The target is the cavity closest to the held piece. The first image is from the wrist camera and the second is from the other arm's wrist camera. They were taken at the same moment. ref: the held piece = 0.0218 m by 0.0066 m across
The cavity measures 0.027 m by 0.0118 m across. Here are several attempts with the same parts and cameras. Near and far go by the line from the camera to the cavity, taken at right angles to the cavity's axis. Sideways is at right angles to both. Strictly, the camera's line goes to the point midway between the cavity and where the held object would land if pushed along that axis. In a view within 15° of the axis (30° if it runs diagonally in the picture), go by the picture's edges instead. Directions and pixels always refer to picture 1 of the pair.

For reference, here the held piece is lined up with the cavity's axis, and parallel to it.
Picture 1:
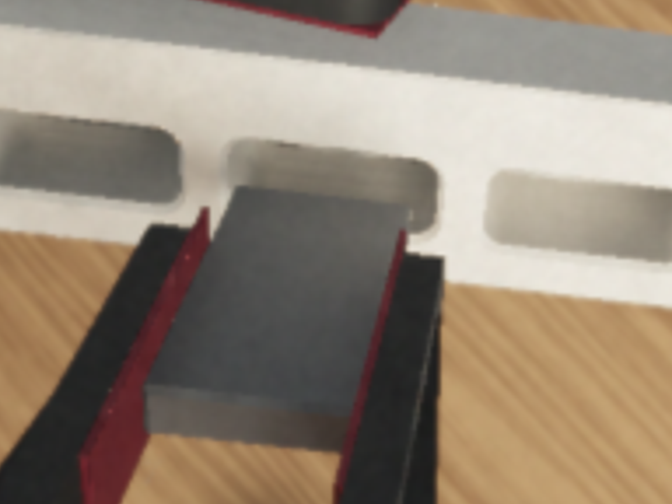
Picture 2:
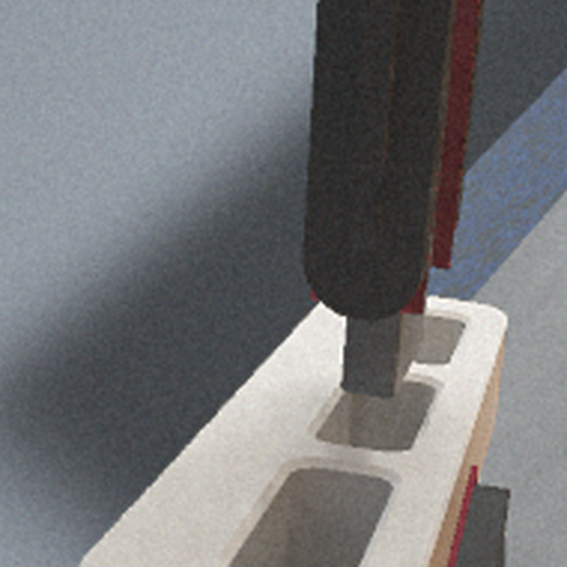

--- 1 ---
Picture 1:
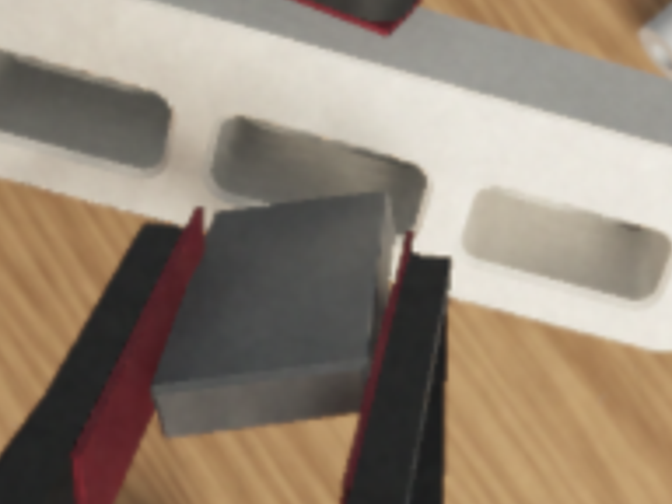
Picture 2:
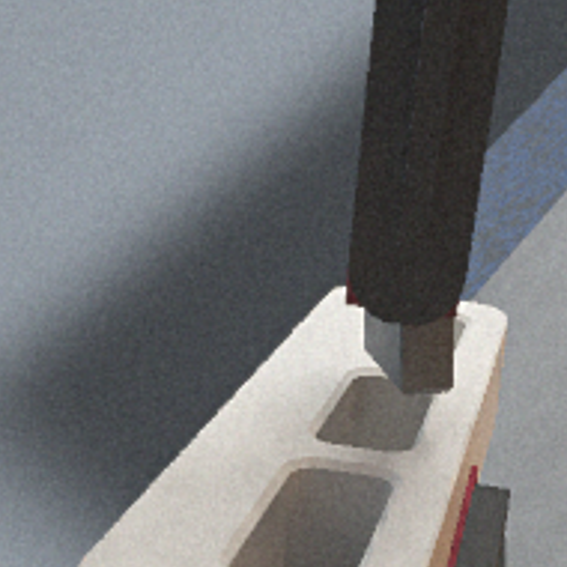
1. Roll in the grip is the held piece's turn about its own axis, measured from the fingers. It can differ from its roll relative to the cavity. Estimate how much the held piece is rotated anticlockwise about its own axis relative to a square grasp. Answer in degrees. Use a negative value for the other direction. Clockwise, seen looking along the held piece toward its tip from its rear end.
12.8
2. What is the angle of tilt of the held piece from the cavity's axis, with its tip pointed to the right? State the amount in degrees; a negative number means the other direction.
-3.7
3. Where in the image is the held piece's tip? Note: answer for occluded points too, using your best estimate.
(305, 221)
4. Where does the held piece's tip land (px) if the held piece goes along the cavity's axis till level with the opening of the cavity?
(313, 200)
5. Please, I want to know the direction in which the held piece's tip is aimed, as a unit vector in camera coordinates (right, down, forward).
[-0.07, -0.40, 0.91]
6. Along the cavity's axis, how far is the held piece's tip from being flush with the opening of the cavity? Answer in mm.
5 mm

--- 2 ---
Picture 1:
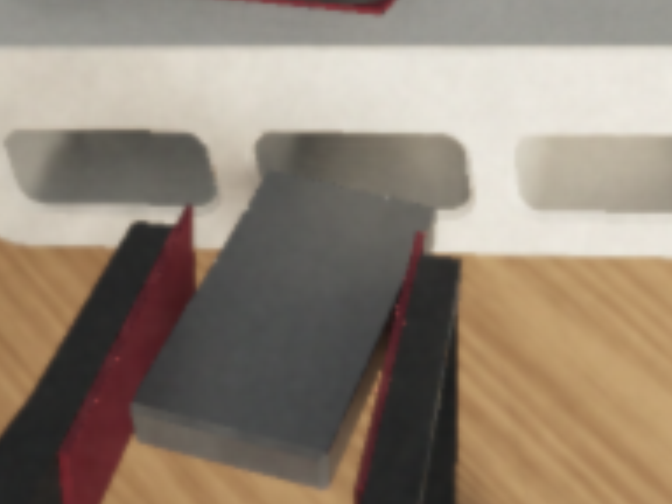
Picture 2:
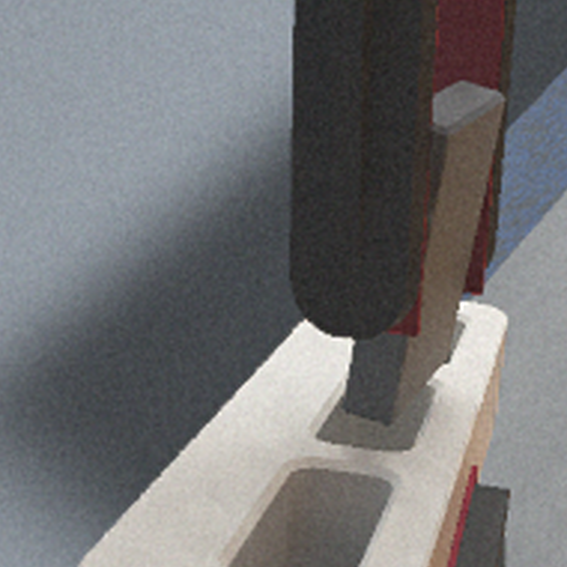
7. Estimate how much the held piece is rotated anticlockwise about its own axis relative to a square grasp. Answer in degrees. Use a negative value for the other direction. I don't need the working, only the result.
1.0
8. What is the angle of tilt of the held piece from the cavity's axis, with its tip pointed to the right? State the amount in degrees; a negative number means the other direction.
4.3
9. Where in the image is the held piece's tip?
(354, 203)
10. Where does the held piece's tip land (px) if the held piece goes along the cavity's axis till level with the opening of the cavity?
(360, 188)
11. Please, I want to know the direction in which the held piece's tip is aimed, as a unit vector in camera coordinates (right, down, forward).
[0.22, -0.62, 0.75]
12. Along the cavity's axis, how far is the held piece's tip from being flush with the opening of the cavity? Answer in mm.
3 mm

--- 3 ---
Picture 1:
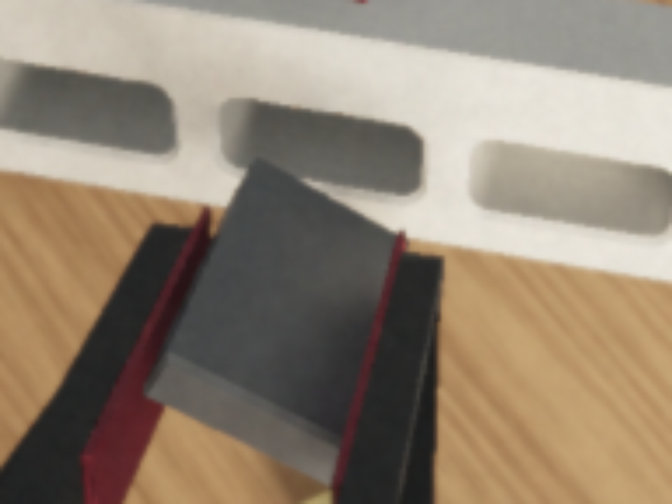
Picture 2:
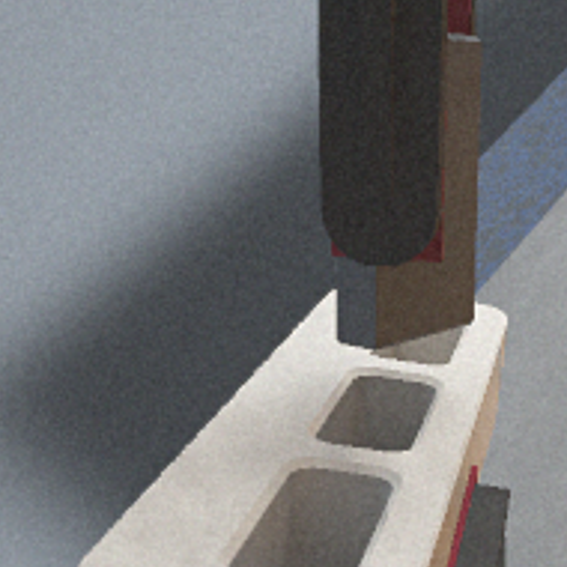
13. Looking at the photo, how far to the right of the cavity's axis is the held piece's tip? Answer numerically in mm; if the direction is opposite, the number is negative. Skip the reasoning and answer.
4
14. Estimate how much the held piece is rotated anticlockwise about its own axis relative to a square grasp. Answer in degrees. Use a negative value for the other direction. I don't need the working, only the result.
-27.1
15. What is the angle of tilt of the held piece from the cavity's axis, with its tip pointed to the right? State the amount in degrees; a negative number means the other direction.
-2.5
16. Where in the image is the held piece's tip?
(323, 213)
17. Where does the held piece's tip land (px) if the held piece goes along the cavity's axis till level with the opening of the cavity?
(343, 169)
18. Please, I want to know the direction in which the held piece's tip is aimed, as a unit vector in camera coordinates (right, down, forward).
[0.03, -0.49, 0.87]
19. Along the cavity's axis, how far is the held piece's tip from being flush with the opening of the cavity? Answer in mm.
9 mm
